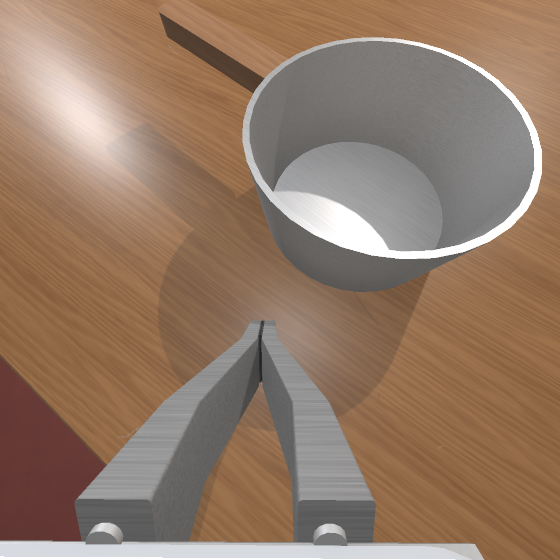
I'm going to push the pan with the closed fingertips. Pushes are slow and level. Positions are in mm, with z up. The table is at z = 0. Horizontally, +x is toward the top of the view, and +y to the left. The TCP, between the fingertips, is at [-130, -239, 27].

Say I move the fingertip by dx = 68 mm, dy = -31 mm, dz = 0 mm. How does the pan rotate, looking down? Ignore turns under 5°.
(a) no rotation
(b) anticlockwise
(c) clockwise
a
